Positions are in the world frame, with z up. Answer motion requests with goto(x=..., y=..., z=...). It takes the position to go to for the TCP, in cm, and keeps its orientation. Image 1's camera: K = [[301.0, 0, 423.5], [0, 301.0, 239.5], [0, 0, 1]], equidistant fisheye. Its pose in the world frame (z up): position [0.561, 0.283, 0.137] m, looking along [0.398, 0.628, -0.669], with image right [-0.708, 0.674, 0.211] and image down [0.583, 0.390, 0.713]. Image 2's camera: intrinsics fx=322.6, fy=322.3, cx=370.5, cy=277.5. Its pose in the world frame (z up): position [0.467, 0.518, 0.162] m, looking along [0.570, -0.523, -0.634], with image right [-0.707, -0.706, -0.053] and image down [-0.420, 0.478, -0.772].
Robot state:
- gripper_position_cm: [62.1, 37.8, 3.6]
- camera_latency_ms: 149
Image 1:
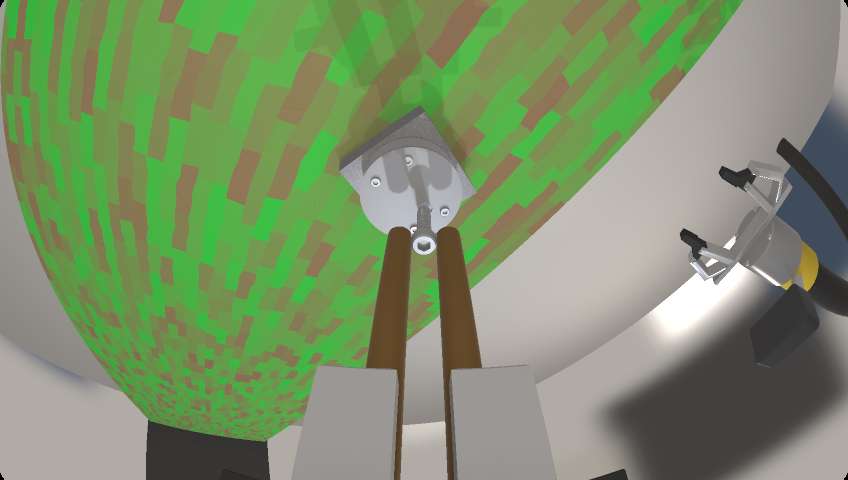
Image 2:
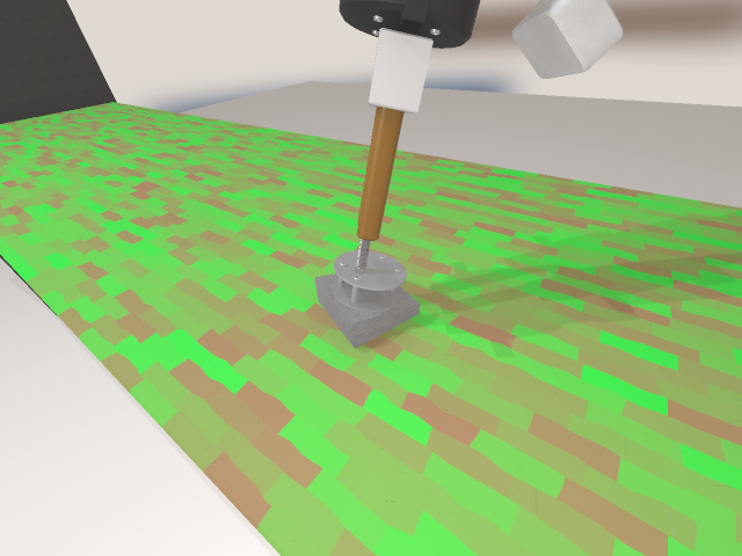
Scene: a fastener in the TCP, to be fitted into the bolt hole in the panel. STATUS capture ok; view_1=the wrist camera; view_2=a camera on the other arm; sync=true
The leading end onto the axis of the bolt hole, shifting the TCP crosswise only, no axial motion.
goto(x=62.0, y=37.9, z=3.6)
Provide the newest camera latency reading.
149 ms
